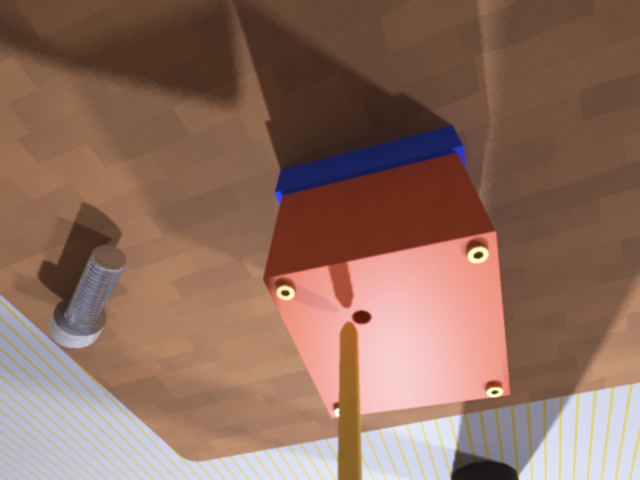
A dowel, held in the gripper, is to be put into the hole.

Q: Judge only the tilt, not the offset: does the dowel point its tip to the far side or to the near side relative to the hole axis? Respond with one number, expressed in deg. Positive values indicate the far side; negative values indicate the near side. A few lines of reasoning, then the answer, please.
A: If it were straight, the dowel would be seen about 47° from end-on
It's seen about 47° from end-on
Its tail end leans 47 - 47 = 0°
So: 0
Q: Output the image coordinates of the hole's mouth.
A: (361, 317)
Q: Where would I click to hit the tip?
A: (348, 324)
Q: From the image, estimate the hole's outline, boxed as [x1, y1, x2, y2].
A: [352, 310, 370, 324]
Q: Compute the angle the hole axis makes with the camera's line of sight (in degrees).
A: 46
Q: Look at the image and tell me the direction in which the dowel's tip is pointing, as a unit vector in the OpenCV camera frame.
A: [0.05, -0.59, 0.81]
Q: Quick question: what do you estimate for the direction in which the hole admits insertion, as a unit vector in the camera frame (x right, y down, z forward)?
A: [0.05, -0.59, 0.81]
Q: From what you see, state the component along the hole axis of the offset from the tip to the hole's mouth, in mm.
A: 3.9
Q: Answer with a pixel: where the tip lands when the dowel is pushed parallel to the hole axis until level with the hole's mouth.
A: (348, 315)
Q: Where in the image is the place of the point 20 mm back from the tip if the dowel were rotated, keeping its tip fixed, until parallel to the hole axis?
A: (349, 379)
